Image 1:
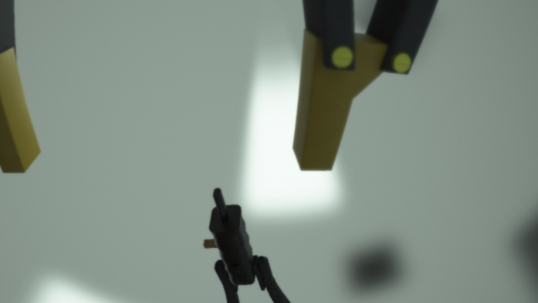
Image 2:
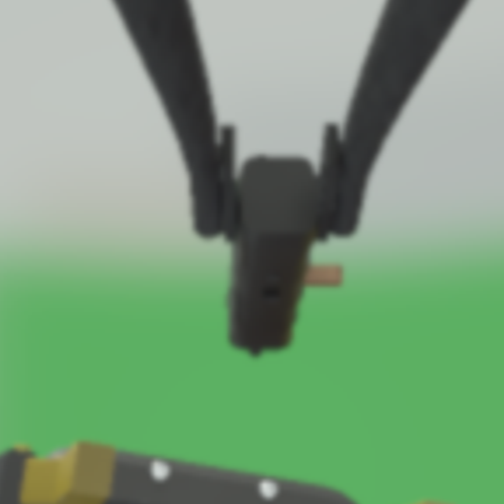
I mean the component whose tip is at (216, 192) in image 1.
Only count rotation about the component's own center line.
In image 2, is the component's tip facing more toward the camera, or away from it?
away
